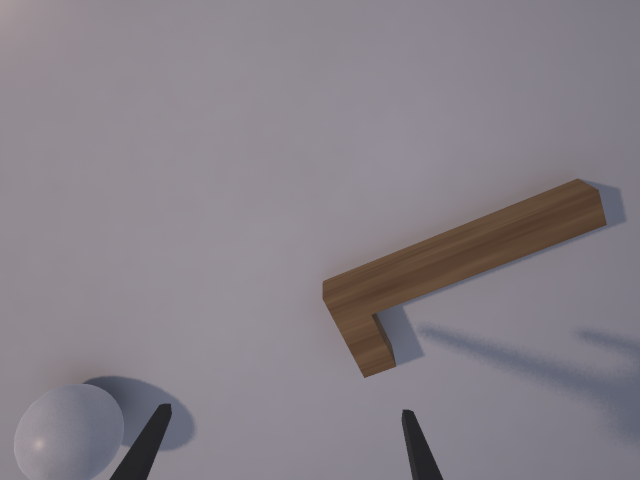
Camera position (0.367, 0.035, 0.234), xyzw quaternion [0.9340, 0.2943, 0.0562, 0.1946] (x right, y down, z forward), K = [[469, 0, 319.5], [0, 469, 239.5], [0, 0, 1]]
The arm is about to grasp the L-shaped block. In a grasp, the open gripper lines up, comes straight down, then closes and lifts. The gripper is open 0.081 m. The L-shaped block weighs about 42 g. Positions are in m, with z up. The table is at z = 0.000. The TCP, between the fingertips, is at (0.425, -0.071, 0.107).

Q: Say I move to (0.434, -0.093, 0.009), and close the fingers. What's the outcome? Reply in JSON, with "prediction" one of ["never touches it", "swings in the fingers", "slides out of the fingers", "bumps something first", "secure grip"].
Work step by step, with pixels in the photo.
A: Open fingertips: (220, 313) and (364, 317)
Their height above the table: 0.009 m
Way in: a finger hits the L-shaped block at (365, 324).
Answer: {"prediction": "bumps something first"}

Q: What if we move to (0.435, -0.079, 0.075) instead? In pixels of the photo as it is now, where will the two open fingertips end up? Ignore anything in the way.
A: (206, 375) and (397, 380)

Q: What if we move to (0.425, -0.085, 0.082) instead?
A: (173, 385) and (371, 390)

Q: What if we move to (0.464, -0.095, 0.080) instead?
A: (244, 436) and (428, 441)

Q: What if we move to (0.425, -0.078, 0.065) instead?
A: (192, 348) and (377, 353)

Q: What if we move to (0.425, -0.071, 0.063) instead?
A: (201, 335) and (386, 340)

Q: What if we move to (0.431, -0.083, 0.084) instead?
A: (188, 391) and (386, 396)

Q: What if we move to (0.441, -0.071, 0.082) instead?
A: (225, 381) and (423, 386)
